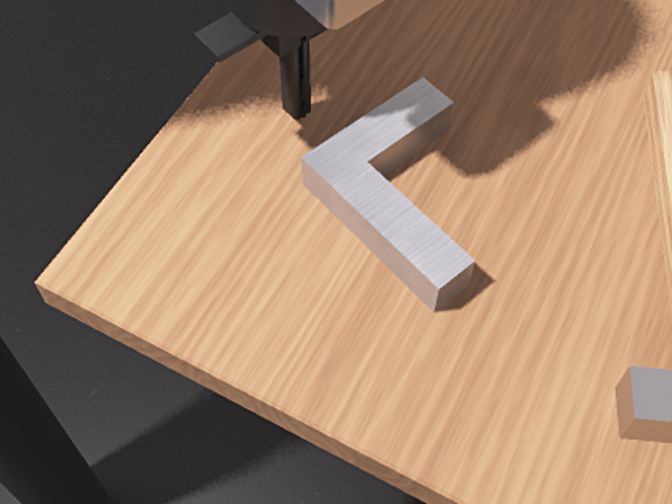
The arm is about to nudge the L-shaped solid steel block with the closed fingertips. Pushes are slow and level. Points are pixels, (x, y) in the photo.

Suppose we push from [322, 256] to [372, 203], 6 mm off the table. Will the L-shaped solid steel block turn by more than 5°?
No.
